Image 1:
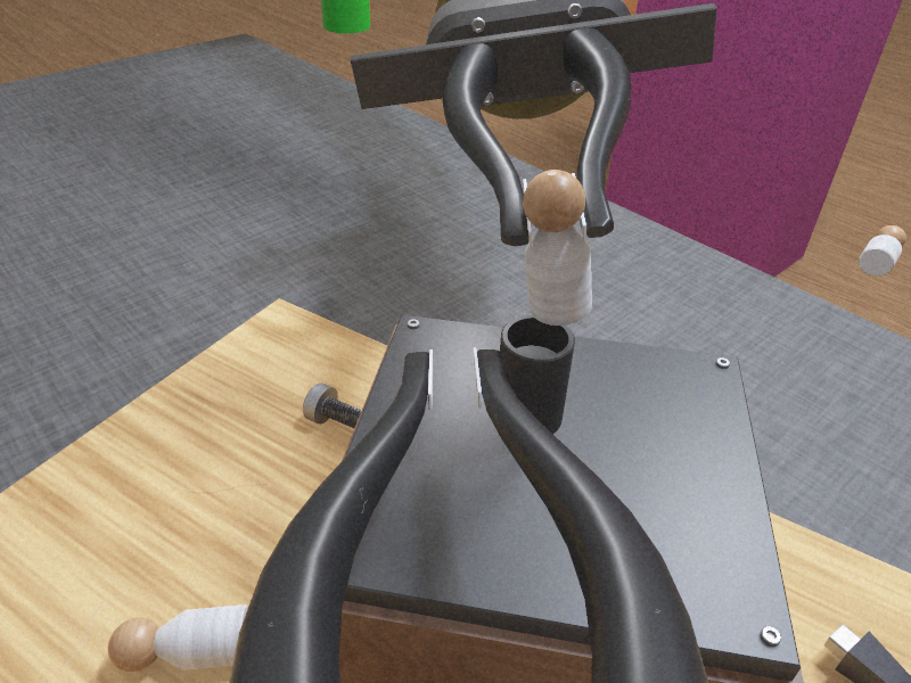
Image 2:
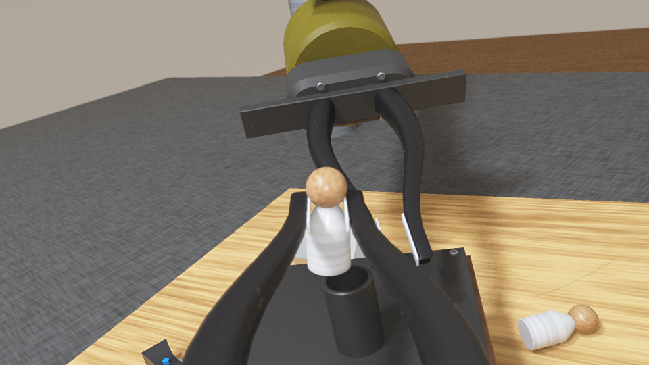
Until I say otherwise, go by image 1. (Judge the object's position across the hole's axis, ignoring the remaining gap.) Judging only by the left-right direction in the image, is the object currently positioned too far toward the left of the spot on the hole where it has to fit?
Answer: No

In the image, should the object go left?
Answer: Yes

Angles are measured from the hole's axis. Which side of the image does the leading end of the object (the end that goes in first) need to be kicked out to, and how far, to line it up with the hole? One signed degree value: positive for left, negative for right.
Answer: 9°

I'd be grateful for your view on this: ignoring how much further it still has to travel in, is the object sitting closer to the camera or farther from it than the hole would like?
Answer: farther
